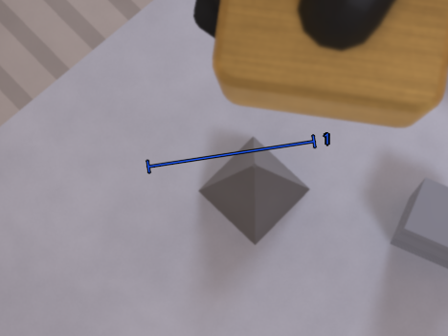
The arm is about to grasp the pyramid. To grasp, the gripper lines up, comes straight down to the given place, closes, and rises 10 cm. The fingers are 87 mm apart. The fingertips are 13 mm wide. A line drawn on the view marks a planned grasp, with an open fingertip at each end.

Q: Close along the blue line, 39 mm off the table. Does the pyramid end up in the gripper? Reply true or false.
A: false
